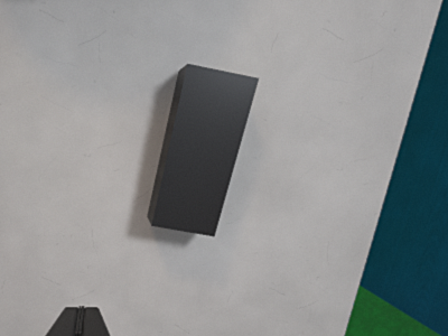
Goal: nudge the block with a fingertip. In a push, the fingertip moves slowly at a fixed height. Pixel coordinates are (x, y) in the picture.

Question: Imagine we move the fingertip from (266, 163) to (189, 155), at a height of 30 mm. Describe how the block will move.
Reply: It slides along with almost no turn.
